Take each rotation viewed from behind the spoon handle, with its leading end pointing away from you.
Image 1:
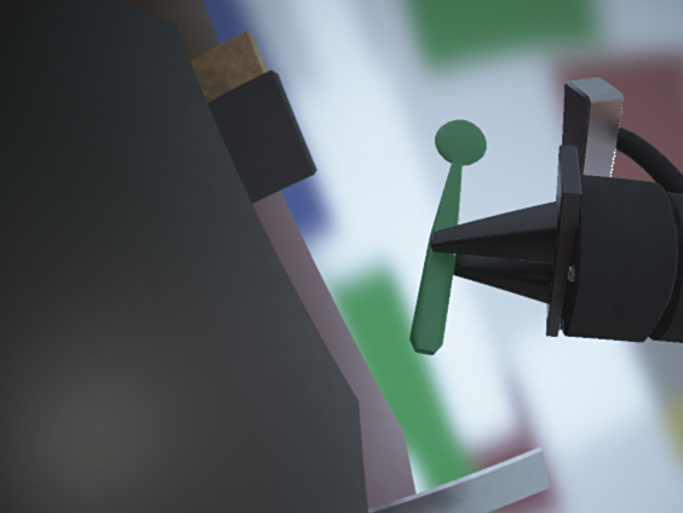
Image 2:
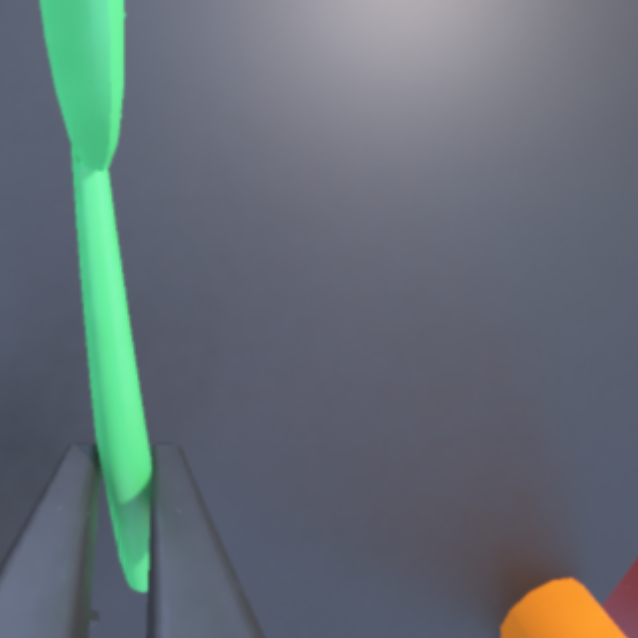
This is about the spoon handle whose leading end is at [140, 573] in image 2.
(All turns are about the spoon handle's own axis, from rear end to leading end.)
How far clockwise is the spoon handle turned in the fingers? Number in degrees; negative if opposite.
-19
